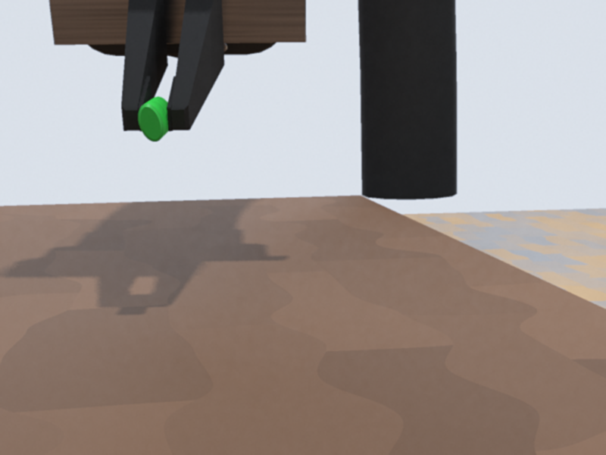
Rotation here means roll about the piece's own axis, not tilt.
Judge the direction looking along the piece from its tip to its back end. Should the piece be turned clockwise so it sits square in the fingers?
Yes
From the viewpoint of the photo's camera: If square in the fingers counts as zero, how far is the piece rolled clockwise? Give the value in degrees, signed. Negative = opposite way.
-16
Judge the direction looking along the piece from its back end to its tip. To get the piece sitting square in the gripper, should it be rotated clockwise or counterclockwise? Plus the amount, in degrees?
16° counterclockwise
